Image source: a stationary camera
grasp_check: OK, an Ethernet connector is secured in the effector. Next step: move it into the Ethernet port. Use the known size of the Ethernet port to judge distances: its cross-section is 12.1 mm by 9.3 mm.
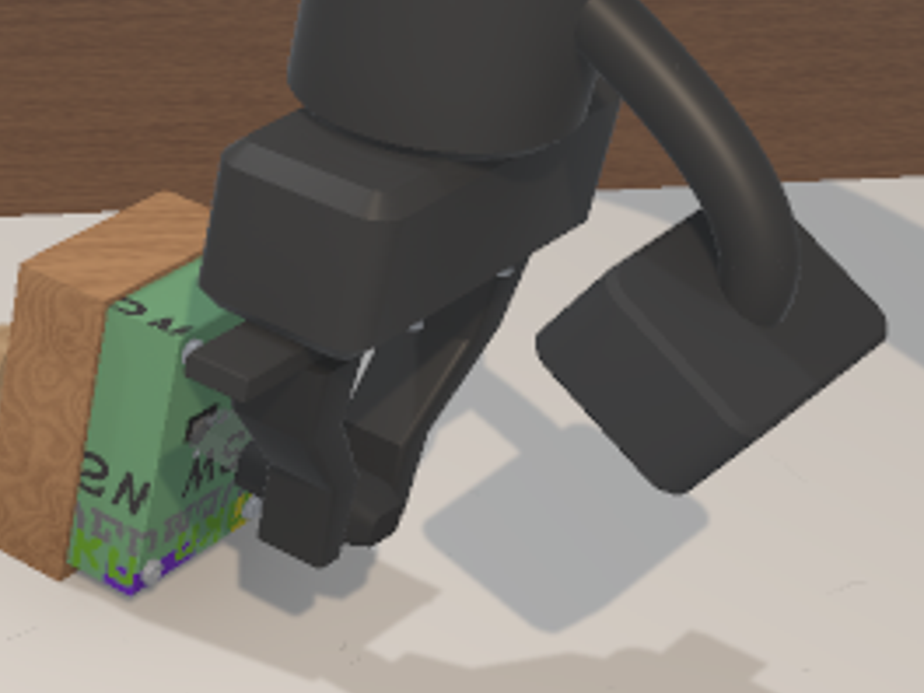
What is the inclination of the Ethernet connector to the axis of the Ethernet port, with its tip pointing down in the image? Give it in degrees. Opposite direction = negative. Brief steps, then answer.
Tip at [206, 426]
50 mm back along its center line: [383, 524]
If it were straight, that would be at [391, 514]
The difference has a component of 12.3 px down in the image
At about 4.56 px/mm, that's 12.3 / 4.56 = 2.7 mm
Its back end leans asin(2.7 / 50) = 3° that way, so its tip points up in the image
Answer: -3
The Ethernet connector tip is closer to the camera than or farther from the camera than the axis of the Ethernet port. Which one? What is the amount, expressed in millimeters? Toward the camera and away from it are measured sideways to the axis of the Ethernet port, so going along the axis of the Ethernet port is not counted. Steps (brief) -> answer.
Tip at [206, 426], Ethernet port at [201, 423]
Gap along the axis ≈ 1.6 mm
Pushed straight in, it lands at [201, 423]
Its miss has a component of 0.0 px closer to the camera
Scale that way ≈ 1.88 px/mm
Offset = 0.0 / 1.88 = 0.0 mm
Answer: 0.0 mm
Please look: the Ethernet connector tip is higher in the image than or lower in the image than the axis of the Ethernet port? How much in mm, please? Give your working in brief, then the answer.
Tip at [206, 426], Ethernet port at [201, 423]
Gap along the axis ≈ 1.6 mm
Pushed straight in, it lands at [201, 423]
Its miss has a component of 0.3 px down in the image
Scale that way ≈ 4.32 px/mm
Offset = 0.3 / 4.32 = 0.1 mm
Answer: lower, 0.1 mm
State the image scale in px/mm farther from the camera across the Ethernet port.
1.9
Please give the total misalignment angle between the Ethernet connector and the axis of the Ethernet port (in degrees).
3 deg
